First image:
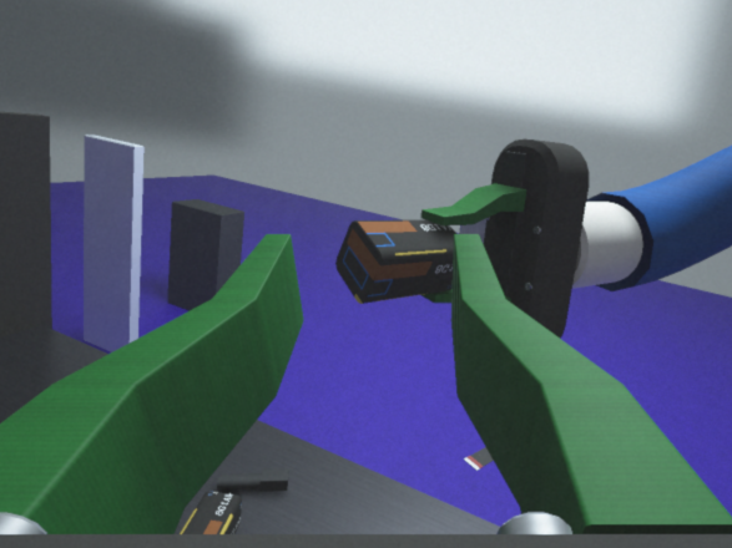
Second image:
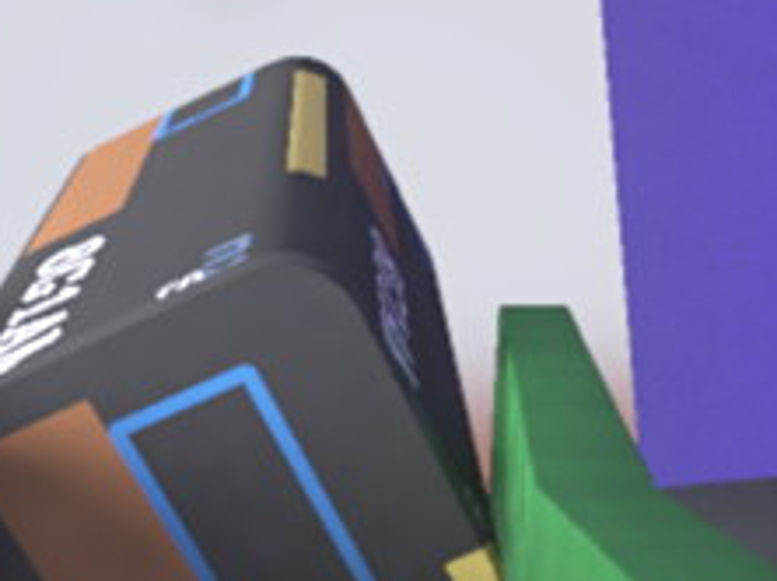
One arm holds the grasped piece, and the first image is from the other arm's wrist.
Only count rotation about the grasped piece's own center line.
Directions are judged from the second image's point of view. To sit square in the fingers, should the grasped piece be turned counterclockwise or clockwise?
Clockwise
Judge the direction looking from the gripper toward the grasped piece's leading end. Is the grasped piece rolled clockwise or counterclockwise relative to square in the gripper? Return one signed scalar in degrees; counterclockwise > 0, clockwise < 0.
+25
